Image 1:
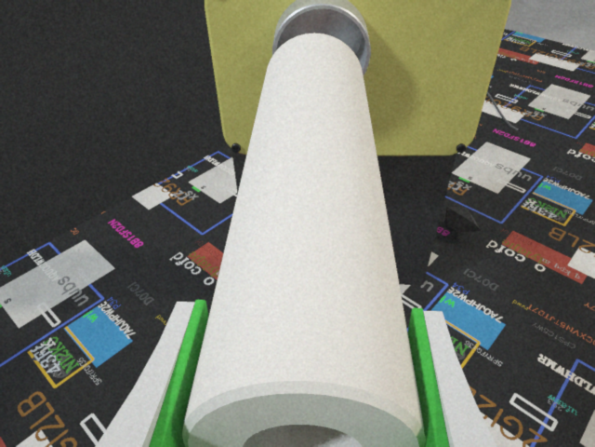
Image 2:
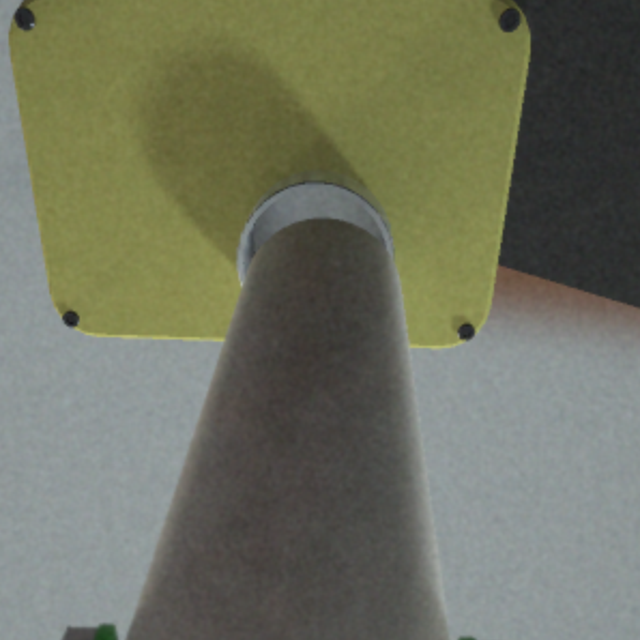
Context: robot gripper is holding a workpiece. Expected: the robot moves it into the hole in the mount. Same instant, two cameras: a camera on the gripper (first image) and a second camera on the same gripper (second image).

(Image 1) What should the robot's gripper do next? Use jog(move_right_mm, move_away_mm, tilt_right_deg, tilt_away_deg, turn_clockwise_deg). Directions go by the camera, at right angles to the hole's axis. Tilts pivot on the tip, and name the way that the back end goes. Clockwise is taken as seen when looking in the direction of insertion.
jog(2.6, 0.1, 1, 2, 0)
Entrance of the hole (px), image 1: (321, 56)
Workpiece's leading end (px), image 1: (314, 83)
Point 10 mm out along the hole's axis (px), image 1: (321, 67)
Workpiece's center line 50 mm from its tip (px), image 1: (311, 165)
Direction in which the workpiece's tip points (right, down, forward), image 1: [0.03, -0.64, 0.77]
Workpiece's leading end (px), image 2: (321, 298)
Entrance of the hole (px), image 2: (314, 265)
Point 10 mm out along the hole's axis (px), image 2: (312, 278)
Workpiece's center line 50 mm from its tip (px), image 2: (310, 419)
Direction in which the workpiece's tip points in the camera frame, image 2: [0.08, -0.58, 0.81]
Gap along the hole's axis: 22.5 mm
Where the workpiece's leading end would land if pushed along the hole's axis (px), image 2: (326, 265)
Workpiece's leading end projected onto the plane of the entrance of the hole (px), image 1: (314, 55)

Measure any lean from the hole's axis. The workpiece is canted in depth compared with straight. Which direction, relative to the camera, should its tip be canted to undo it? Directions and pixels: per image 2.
Away from the camera

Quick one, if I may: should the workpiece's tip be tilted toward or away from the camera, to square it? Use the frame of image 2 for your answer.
Away
